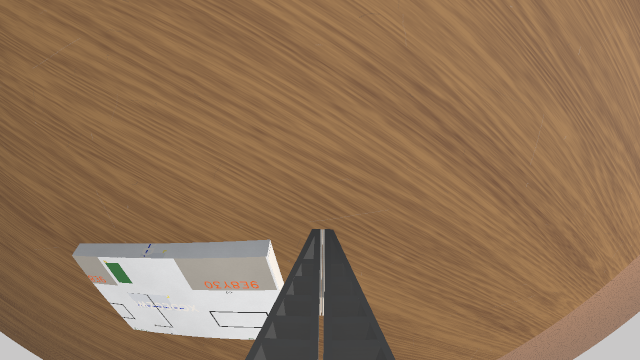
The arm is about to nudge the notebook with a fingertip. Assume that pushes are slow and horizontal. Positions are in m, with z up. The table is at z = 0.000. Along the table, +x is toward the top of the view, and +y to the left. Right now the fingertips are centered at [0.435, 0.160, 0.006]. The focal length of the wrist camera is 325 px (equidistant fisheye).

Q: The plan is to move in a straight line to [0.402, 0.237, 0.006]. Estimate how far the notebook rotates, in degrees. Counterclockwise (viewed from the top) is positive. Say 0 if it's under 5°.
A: 10

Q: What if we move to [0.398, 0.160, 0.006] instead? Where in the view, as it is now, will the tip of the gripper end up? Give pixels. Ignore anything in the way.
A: [322, 288]

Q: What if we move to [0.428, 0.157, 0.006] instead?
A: [329, 250]
